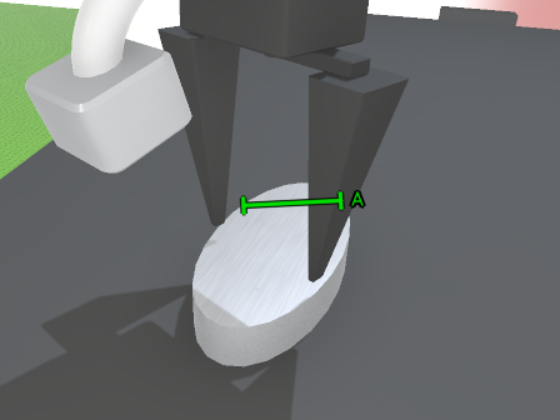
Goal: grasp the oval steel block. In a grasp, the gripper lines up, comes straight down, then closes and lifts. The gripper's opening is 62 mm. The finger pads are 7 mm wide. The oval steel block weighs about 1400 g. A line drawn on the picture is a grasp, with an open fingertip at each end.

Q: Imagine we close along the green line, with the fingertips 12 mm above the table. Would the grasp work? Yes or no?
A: No
